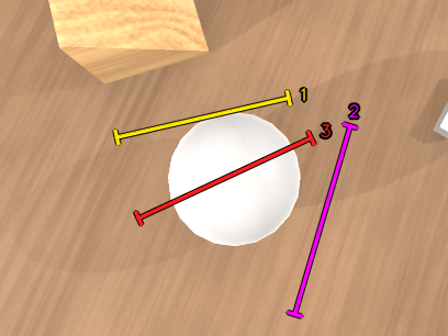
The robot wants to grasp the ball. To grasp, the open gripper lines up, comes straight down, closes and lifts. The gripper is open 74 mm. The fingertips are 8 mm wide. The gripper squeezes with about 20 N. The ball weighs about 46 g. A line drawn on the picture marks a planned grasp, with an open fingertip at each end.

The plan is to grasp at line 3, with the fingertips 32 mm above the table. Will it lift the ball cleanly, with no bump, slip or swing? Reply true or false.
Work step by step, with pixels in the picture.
Open fingertips: [138, 218] and [311, 137]
Way in: clear.
The fingers overlap it by 21 mm from their tips.
Width at the pads: 50 mm
Once gripped, the pads press on it about 10° from head-on.
Weight: about 46 g
Center of mass: [234, 177], 1 mm horizontally from the middle of where it's gripped
The pads can hold that.
Answer: true
